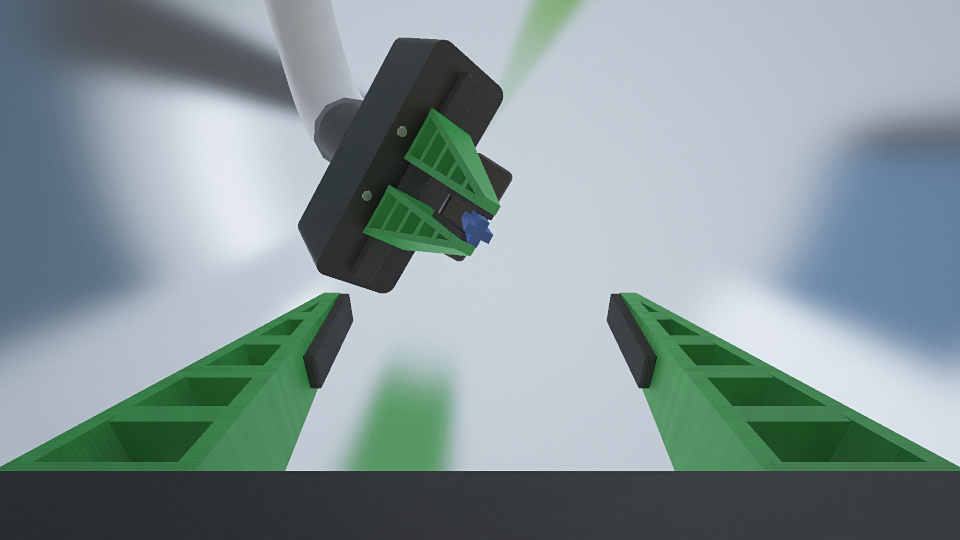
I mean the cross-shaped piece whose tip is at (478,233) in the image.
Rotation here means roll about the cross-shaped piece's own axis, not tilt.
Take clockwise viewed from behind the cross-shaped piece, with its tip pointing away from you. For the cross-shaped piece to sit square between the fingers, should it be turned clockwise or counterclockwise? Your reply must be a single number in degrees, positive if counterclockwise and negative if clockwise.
3
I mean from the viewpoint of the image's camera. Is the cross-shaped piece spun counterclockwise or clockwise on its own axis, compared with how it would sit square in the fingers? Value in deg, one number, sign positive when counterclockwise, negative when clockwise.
3
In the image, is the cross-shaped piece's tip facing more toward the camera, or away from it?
Toward
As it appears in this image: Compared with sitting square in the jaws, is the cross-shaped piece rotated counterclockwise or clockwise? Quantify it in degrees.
Counterclockwise, 3 deg
